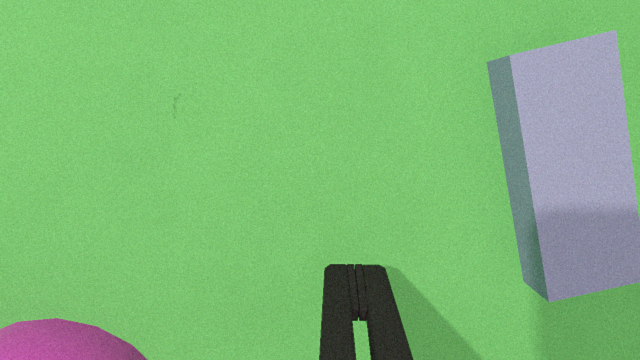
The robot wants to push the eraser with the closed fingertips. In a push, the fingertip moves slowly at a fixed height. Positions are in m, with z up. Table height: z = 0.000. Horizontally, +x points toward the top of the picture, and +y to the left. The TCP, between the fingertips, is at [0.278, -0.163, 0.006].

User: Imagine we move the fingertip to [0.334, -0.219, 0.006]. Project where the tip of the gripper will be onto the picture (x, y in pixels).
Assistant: [598, 36]

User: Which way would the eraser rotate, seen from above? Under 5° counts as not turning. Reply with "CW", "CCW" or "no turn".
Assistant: CW
